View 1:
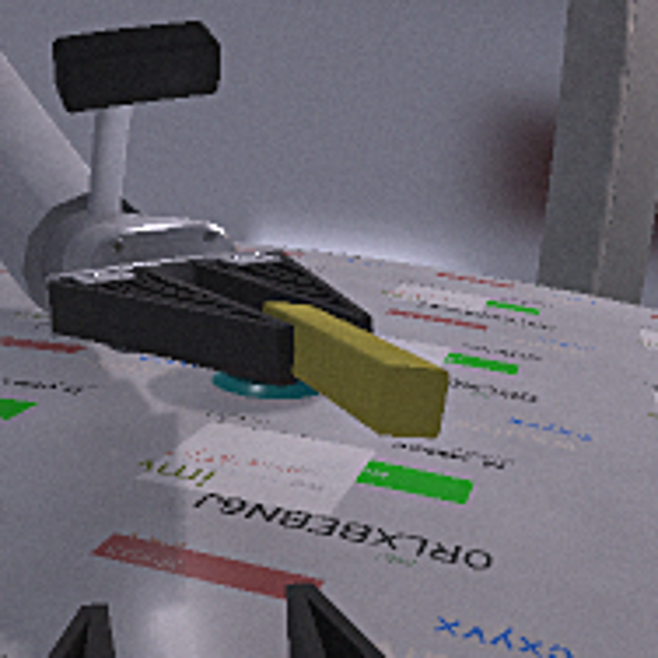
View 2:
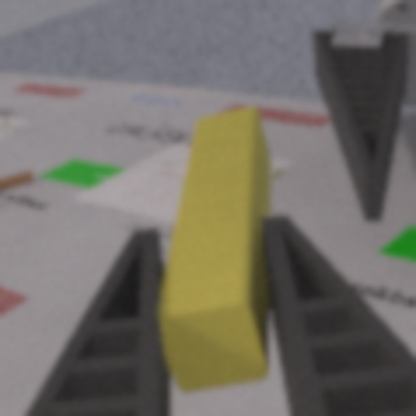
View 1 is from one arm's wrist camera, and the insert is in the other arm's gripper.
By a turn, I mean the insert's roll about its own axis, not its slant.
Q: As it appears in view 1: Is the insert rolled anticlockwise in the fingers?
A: No
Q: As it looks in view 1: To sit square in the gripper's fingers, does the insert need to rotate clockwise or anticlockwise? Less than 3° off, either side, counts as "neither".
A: Anticlockwise
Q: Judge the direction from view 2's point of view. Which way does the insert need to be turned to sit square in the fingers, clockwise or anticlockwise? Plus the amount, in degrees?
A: Clockwise, 10°
